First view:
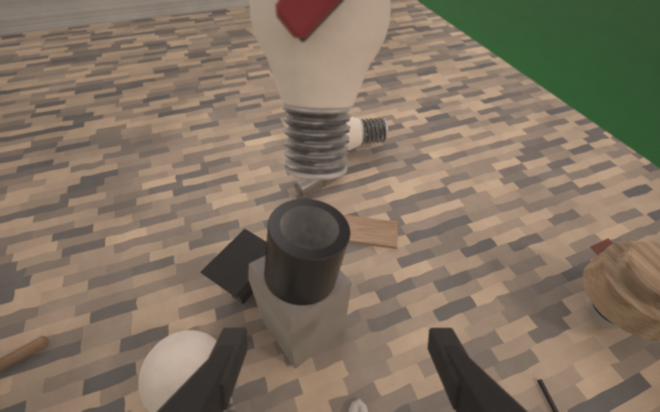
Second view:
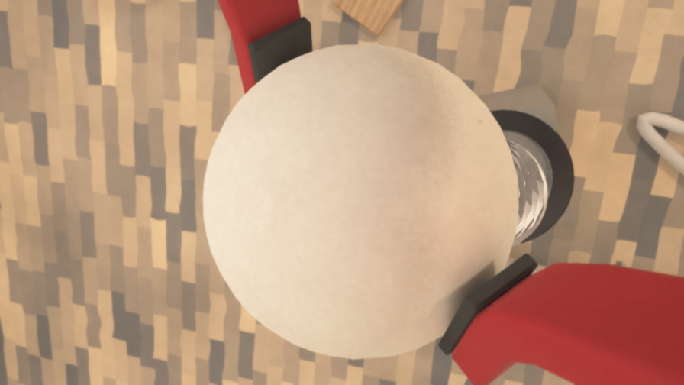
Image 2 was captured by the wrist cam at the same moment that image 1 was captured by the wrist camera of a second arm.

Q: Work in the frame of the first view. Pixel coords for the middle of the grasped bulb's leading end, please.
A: [315, 170]
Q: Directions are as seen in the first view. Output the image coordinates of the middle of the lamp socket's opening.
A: [309, 226]
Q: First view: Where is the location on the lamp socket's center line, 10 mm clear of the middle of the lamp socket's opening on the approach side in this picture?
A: [312, 210]
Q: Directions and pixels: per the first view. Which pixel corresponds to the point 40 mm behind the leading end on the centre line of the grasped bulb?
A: [319, 61]
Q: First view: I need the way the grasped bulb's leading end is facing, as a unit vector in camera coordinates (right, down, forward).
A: [-0.04, 0.91, 0.40]
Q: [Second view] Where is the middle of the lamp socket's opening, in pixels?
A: [501, 178]
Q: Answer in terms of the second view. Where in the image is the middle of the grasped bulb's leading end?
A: [493, 193]
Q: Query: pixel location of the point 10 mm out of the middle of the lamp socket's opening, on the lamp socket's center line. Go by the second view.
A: [500, 180]
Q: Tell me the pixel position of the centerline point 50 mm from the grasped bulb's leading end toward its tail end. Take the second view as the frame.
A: [376, 199]
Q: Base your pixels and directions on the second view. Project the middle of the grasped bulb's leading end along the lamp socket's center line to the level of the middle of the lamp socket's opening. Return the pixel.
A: [496, 183]
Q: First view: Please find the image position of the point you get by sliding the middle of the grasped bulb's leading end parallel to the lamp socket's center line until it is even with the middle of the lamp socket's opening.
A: [305, 225]
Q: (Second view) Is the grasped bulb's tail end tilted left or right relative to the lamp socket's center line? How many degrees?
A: left, 19.5 deg
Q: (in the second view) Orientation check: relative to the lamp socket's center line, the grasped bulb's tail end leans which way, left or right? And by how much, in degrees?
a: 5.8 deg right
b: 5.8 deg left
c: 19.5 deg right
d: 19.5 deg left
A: d
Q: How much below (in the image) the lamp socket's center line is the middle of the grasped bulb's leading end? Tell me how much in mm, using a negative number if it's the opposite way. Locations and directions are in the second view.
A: 1.5
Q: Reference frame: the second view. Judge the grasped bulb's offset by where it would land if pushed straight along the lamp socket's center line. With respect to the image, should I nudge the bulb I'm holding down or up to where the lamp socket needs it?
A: up
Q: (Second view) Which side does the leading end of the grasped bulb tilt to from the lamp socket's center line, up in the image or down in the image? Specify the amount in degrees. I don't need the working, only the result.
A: down, 3.0 deg
